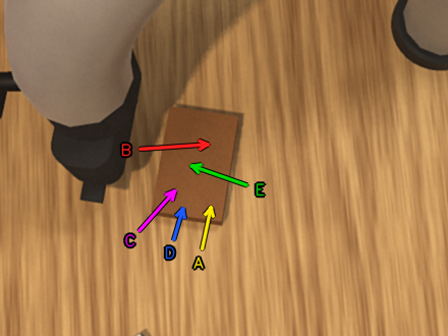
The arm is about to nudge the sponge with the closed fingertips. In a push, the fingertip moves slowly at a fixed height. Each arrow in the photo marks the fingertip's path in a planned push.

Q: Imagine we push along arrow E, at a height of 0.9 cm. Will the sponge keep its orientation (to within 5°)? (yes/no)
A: yes
